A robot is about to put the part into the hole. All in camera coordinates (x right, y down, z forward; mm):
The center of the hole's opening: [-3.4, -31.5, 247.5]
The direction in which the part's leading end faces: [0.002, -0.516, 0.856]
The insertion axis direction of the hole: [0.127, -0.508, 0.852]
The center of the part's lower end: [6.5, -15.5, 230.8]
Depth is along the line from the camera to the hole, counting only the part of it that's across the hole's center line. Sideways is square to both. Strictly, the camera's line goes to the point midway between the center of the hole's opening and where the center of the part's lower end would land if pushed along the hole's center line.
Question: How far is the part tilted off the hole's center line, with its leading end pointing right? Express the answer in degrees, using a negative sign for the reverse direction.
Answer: -7.0

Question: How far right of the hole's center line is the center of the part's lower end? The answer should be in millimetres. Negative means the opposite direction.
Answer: 13.5

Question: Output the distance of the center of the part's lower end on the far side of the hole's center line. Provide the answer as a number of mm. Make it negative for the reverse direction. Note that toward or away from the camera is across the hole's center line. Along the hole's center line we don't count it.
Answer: 1.8
